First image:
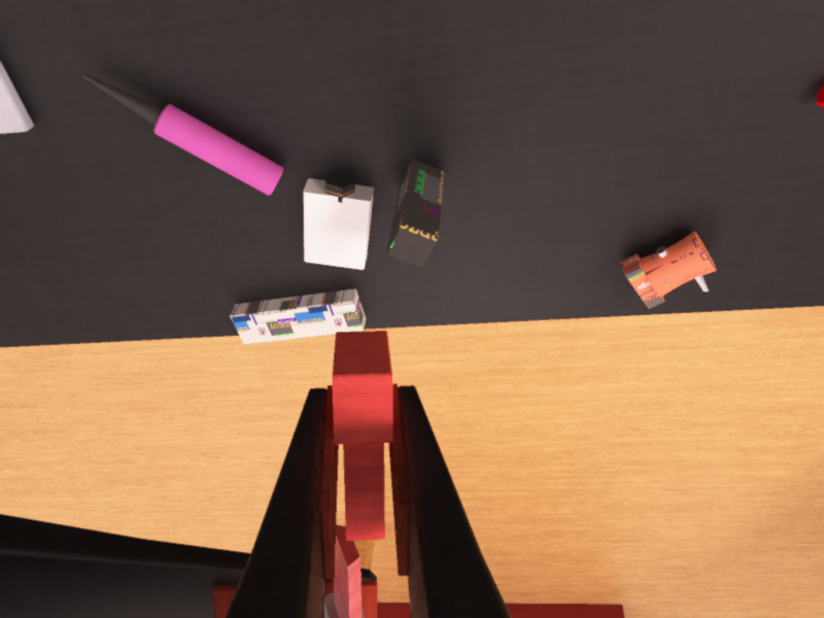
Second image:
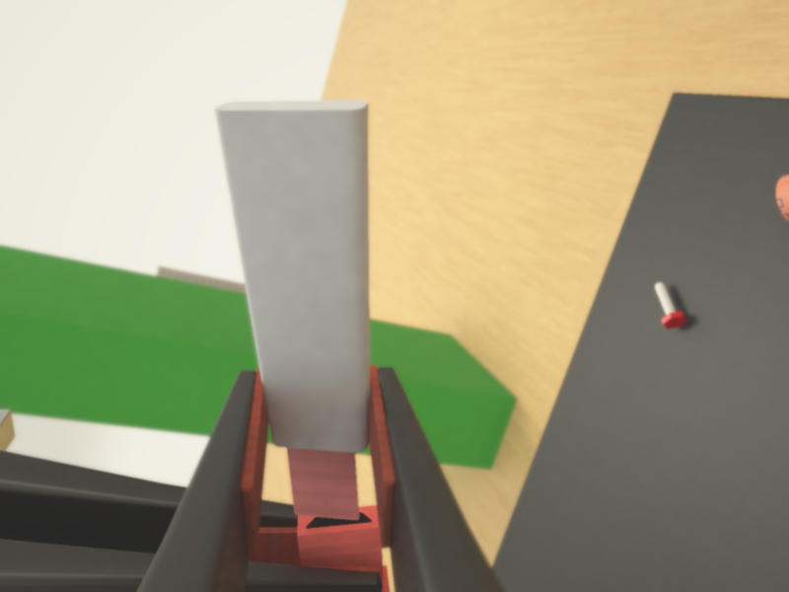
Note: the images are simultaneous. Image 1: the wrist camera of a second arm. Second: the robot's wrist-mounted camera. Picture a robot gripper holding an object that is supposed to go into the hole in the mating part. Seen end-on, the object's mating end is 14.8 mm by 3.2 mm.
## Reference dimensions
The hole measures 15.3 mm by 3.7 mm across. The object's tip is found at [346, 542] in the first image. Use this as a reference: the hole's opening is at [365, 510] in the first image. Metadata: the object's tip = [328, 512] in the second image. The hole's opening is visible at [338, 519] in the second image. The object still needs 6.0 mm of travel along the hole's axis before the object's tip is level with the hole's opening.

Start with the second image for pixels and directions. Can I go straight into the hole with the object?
Not yet. Roll the object 14 deg counterclockwise, as seen from its back end. Move the object 2.3 mm right and 3.8 mm away from the camera. Then guide it straight in.
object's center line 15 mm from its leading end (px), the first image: [348, 603]
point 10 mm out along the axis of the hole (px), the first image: [365, 551]
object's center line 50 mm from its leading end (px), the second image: [310, 313]
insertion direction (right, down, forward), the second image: [0.03, 0.90, 0.43]
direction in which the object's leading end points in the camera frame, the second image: [0.03, 0.90, 0.43]
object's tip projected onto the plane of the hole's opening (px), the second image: [330, 532]
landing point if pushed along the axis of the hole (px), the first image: [345, 517]
